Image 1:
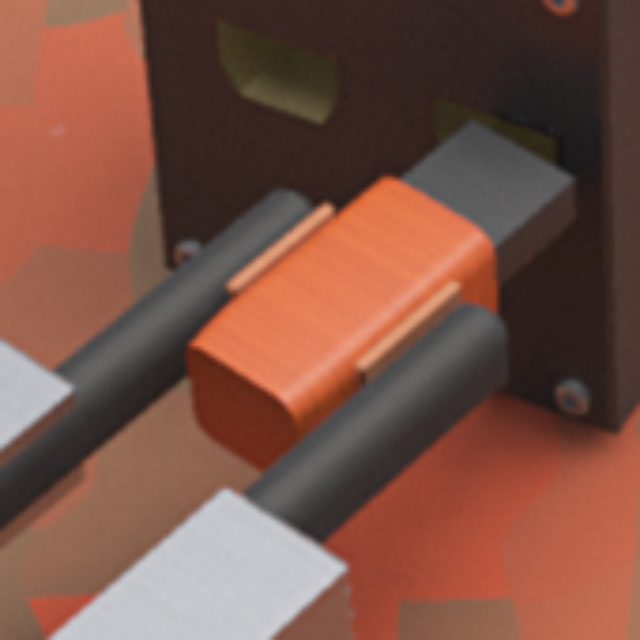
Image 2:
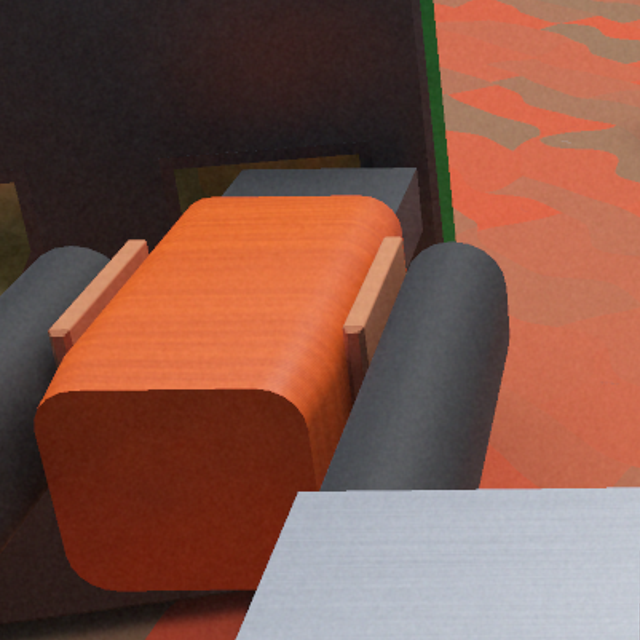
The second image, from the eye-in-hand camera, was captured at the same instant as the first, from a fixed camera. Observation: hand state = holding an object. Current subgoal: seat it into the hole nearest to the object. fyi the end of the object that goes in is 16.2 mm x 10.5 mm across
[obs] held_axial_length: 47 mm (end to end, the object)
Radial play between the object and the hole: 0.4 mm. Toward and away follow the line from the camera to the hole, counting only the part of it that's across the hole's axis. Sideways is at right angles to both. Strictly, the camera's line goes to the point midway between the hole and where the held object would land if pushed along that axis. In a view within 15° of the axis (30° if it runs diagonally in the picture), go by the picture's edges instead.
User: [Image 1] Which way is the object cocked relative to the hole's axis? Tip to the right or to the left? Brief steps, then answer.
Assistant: Tip at (525, 179)
30 mm back along its center line: (349, 329)
If it were straight, that would be at (391, 346)
The difference has a component of 43.6 px to the left
At about 8.65 px/mm, that's 43.6 / 8.65 = 5.0 mm
Its back end leans asin(5.0 / 30) = 10° that way, so its tip points to the right
Answer: right
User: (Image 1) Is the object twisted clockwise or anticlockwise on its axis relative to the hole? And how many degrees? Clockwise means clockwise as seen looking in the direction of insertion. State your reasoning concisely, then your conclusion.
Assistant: Across its tip, its midline runs from (475, 150) to (576, 209)
Matched to the hole, that would run from (475, 150) to (576, 208)
So it's rolled about 1° clockwise
Answer: 1° clockwise
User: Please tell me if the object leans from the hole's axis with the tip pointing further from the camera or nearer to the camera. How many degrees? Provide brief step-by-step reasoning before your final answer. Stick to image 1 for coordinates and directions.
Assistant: If it were straight, the object would be seen about 52° from end-on
It's seen about 59° from end-on
Its back end leans 59 - 52 = 7° further from the camera, so its tip points nearer to the camera
Answer: 7° nearer
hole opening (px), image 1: (495, 151)
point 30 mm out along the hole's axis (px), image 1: (361, 315)
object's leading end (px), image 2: (337, 220)
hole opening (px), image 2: (275, 217)
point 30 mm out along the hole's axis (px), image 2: (258, 352)
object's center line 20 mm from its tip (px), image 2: (285, 311)
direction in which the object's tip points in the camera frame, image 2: [-0.01, -0.45, 0.89]
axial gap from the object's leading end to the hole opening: 2.8 mm
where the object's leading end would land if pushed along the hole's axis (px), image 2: (337, 210)
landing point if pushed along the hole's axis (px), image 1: (537, 165)
